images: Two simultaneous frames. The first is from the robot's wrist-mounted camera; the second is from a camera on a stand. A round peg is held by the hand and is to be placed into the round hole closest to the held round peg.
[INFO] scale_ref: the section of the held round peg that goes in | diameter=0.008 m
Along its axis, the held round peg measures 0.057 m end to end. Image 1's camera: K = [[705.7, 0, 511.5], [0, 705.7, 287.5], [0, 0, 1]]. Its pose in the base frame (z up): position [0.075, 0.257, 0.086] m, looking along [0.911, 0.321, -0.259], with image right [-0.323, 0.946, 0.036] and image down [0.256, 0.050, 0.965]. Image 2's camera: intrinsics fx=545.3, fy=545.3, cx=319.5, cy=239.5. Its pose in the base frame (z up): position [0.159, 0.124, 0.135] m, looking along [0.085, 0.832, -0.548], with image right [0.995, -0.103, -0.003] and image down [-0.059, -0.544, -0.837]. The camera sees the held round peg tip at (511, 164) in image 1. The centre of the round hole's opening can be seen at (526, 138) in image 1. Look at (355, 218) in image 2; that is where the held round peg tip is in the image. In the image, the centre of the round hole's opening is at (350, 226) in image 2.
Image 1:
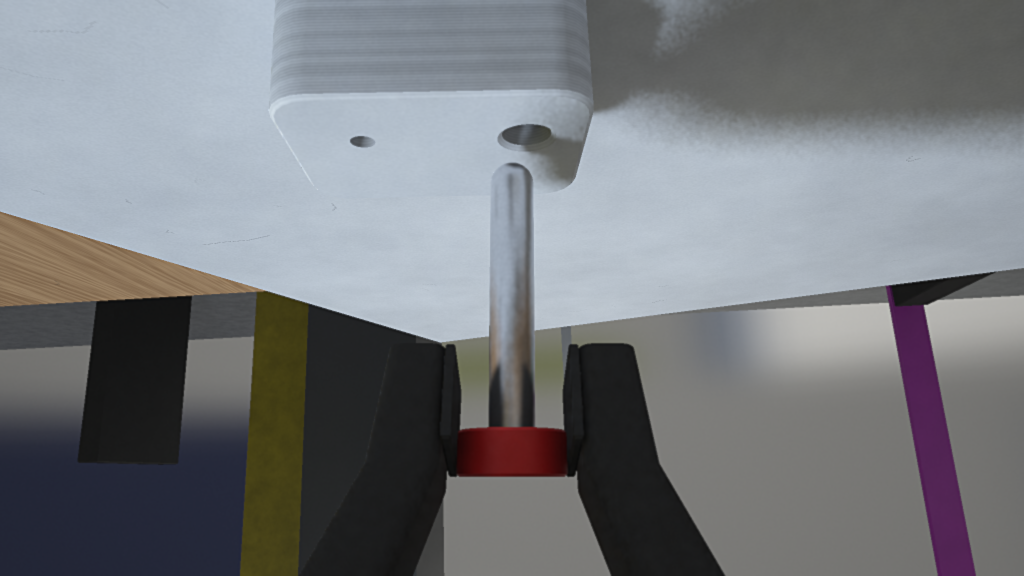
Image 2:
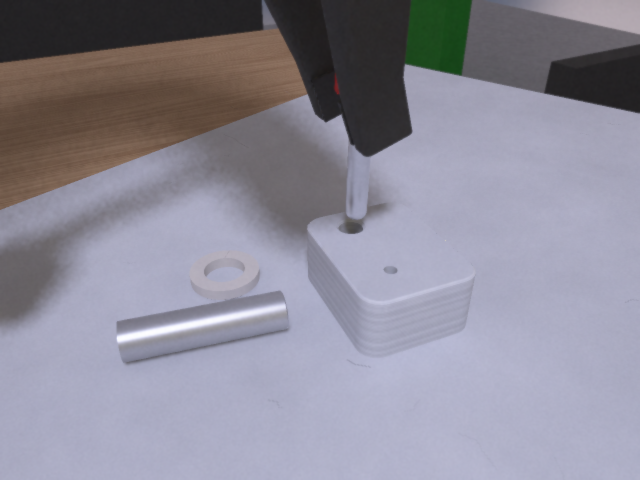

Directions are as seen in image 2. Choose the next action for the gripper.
Shift the round peg 1.7 mm to the left and 2.5 mm away from the viewer. Then guide it straight in.
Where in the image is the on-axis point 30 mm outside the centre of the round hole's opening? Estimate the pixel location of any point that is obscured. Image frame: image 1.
(533, 291)
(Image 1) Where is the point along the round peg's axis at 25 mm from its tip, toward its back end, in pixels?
(511, 293)
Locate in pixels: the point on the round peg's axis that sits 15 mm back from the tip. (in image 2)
(357, 183)
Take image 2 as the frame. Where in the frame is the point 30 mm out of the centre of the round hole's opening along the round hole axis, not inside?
(353, 154)
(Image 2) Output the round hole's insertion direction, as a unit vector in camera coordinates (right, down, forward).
[0.00, 0.84, 0.55]
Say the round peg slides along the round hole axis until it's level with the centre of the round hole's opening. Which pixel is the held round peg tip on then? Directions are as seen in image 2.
(355, 229)
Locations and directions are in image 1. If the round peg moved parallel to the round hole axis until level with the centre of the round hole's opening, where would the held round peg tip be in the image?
(510, 139)
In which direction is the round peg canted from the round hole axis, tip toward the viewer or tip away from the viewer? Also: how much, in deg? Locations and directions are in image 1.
0°
